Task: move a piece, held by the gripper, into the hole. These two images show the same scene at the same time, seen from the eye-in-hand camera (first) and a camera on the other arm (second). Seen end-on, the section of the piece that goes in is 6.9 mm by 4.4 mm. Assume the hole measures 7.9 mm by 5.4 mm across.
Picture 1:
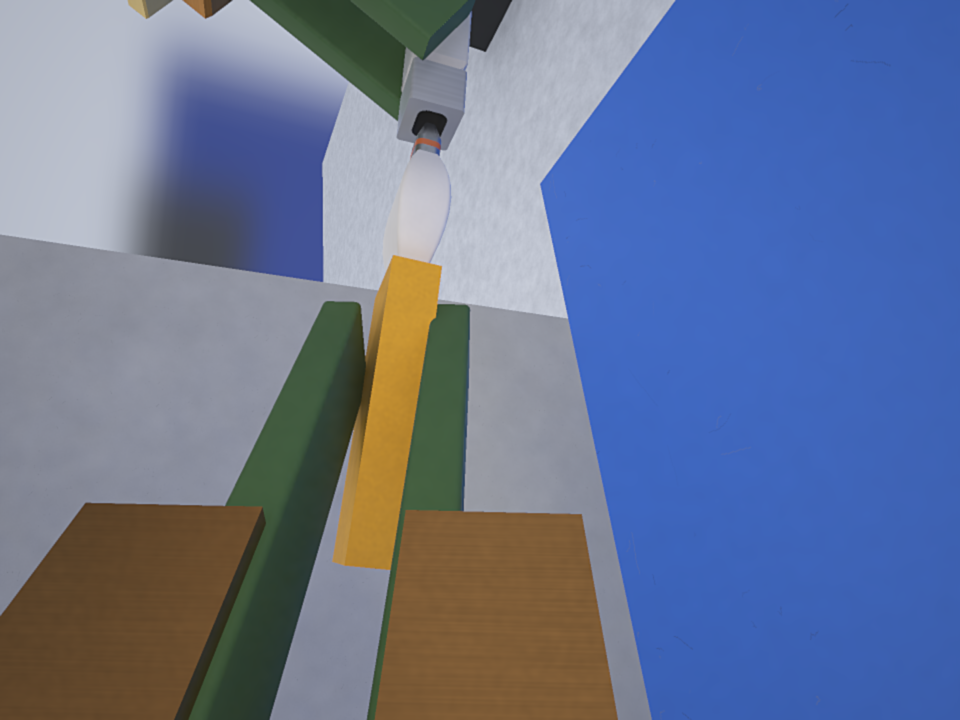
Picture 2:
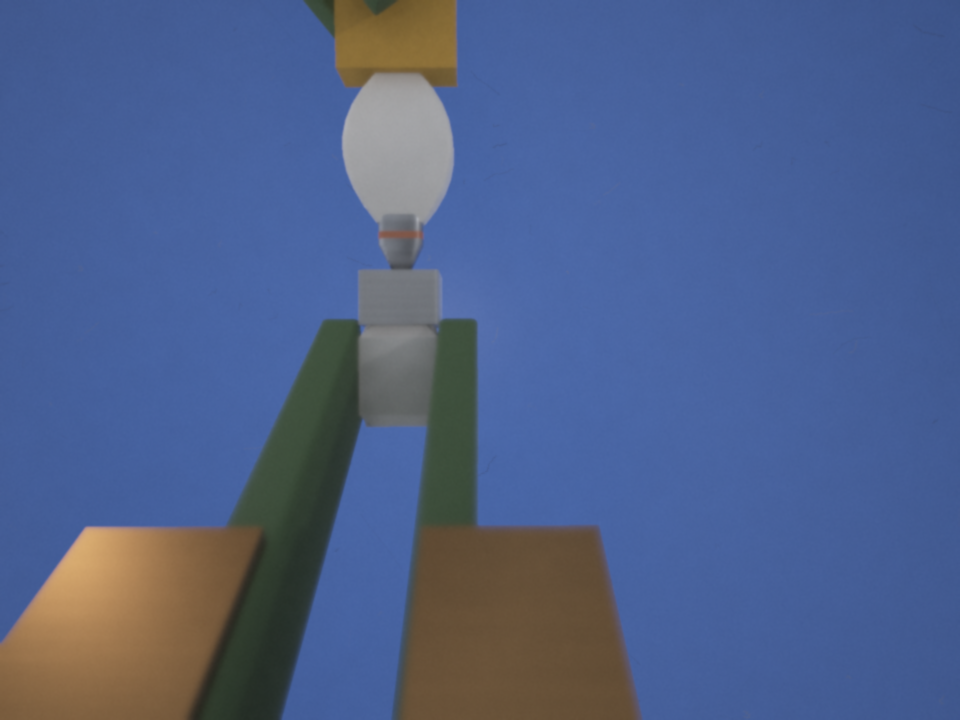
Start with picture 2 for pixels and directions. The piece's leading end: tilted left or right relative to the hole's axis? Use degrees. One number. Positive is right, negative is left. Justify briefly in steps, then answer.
Leading end at (401, 270)
30 mm back along its center line: (398, 78)
If it were straight, that would be at (401, 82)
The difference has a component of 2.3 px left
At about 6.36 px/mm, that's 2.3 / 6.36 = 0.4 mm
Its back end leans asin(0.4 / 30) = 1° that way, so its leading end points right
So: 1

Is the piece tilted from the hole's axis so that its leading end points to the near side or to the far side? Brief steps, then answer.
Leading end at (401, 270)
30 mm back along its center line: (398, 78)
If it were straight, that would be at (401, 82)
The difference has a component of 4.1 px to the near side
At about 2.83 px/mm, that's 4.1 / 2.83 = 1.4 mm
Its back end leans asin(1.4 / 30) = 3° that way, so its leading end points to the far side
So: far side

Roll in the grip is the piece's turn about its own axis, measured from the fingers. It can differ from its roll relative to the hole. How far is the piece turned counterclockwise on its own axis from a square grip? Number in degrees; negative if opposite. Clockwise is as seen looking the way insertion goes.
-17
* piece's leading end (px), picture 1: (429, 128)
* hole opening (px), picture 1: (429, 125)
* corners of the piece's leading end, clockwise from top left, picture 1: (425, 121), (436, 124), (432, 135), (421, 132)
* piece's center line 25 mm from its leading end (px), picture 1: (410, 254)
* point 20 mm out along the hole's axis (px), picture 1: (420, 226)
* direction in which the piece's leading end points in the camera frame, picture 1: [0.10, -0.95, 0.31]
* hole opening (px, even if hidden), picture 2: (401, 274)
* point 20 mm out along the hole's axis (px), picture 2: (401, 149)
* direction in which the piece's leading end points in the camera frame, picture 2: [0.01, 1.00, 0.04]
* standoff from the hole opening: 0.7 mm
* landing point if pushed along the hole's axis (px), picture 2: (401, 274)
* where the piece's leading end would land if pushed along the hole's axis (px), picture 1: (429, 125)
